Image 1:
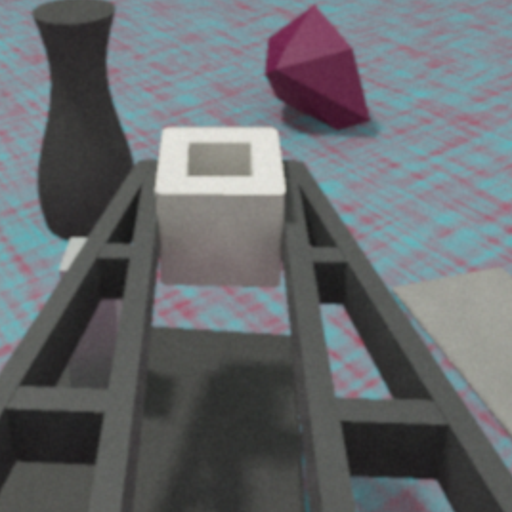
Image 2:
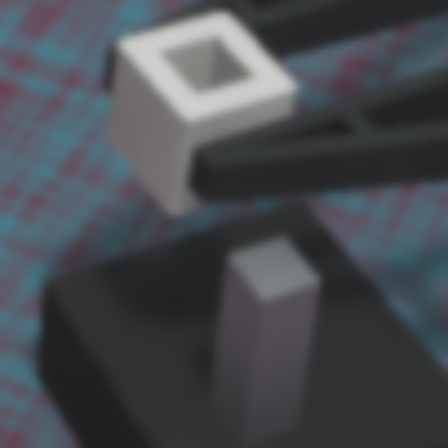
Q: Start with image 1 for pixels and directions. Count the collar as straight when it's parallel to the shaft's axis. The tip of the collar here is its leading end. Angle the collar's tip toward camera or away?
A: toward

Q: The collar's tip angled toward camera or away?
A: away

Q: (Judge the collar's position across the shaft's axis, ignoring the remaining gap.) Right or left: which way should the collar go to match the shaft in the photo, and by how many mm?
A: Left, 23 mm

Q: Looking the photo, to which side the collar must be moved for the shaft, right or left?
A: Left

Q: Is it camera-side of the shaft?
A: Yes.

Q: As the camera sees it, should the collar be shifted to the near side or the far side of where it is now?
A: the far side

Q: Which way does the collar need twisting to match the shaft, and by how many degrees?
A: Clockwise, 3°

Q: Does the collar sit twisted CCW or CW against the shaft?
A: It sits twisted 3° CCW.

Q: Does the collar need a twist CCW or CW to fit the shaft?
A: It needs a 3° twist CW.
